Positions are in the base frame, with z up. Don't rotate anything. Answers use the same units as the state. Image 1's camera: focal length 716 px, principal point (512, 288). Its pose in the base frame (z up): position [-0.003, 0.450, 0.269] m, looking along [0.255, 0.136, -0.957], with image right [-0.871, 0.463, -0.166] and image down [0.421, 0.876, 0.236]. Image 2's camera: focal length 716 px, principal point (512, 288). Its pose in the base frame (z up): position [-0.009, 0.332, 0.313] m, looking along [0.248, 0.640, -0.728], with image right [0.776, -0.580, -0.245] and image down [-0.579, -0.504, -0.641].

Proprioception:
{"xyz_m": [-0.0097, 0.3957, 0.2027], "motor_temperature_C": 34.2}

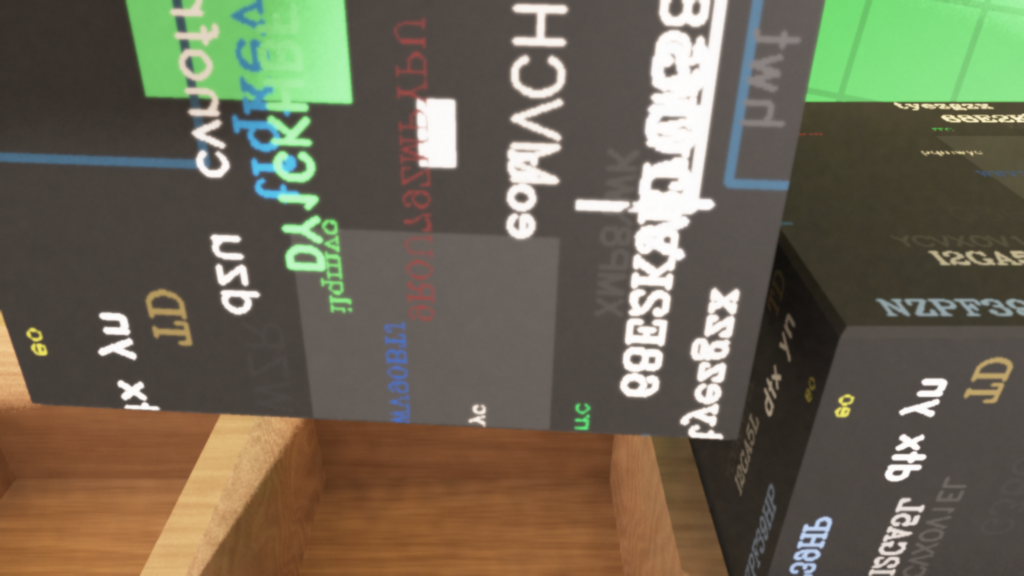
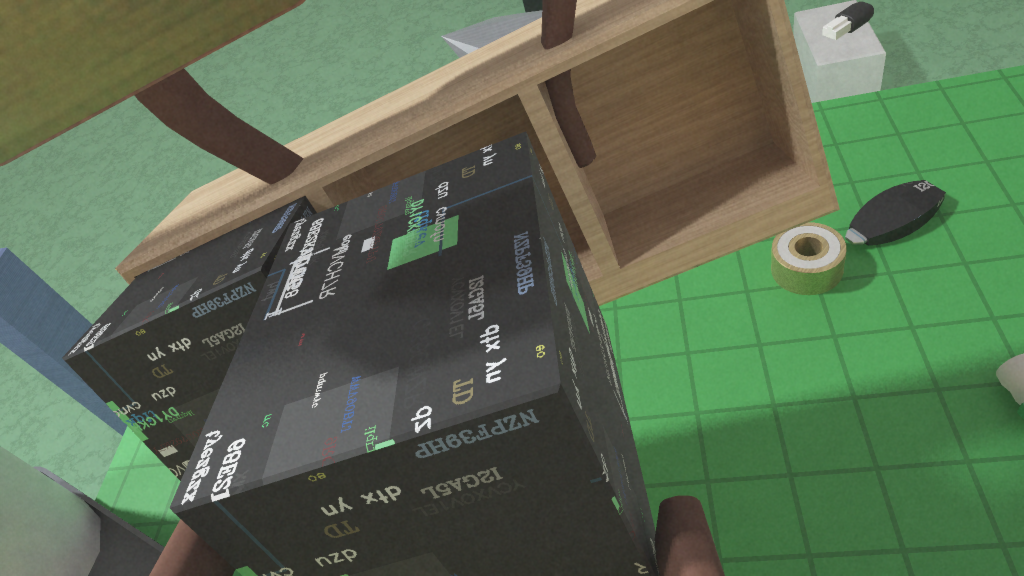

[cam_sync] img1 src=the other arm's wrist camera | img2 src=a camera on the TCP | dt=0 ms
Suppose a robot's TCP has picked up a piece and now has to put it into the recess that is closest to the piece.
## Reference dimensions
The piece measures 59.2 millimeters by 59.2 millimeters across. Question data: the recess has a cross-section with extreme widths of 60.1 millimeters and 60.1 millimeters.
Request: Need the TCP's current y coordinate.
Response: 0.3957 m
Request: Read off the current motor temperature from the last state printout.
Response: 34.2 C
